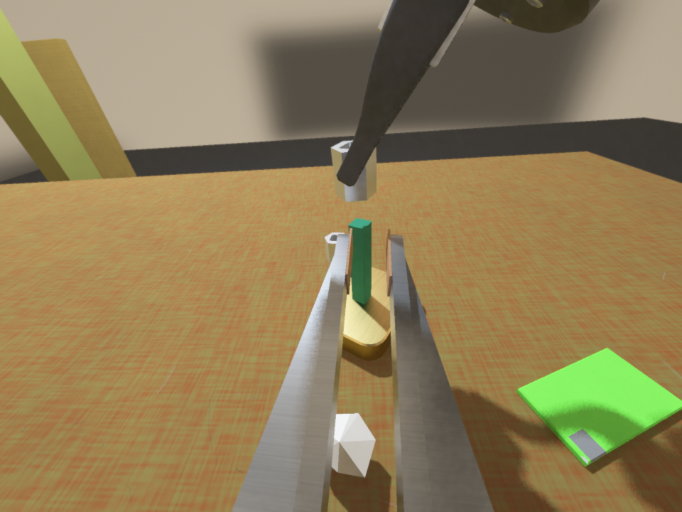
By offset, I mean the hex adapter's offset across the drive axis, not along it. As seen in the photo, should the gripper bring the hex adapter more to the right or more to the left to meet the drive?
It should bring it more to the right.

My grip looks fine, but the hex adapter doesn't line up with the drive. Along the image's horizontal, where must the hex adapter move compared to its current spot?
To the right of it.
